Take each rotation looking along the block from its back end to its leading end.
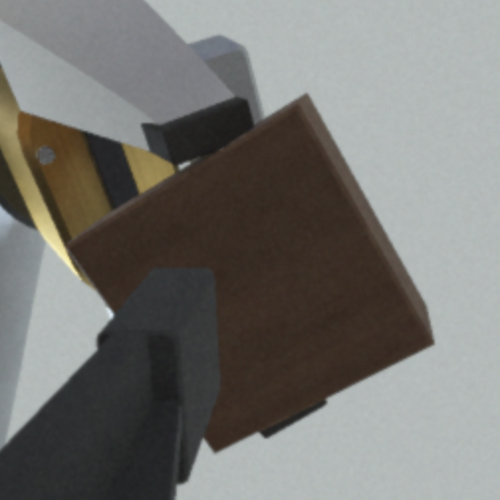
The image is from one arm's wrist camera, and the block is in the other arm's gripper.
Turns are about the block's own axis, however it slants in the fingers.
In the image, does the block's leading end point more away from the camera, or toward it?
toward
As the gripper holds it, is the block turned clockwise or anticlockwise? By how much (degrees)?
19° clockwise
